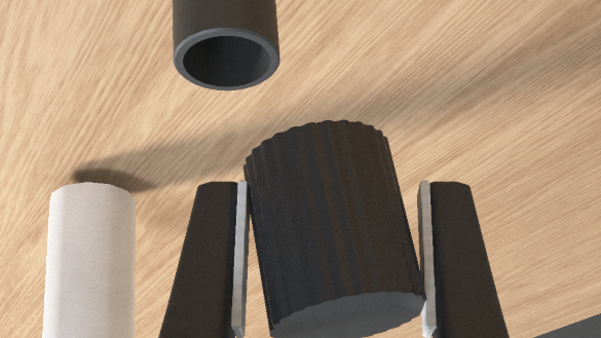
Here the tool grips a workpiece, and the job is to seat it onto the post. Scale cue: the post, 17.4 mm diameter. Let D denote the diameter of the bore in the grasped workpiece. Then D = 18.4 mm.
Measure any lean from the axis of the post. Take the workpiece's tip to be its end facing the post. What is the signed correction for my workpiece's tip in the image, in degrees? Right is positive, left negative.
5.6°
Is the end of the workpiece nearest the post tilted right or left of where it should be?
left
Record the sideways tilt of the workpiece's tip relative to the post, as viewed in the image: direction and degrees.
Left, 5.6°
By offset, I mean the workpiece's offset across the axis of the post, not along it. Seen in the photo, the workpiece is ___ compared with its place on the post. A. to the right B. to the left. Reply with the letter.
A
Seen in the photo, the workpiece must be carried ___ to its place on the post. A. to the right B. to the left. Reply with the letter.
B
